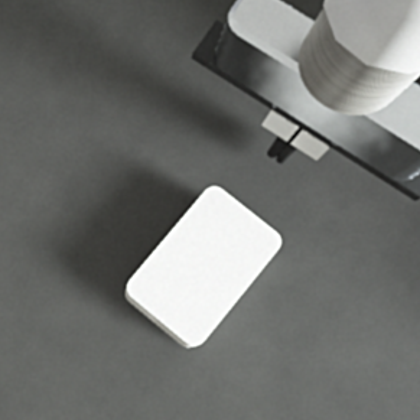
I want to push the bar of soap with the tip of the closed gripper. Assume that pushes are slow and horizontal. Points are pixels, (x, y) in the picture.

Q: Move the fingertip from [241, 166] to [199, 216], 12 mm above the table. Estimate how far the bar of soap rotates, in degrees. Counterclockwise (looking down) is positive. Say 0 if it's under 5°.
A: 13
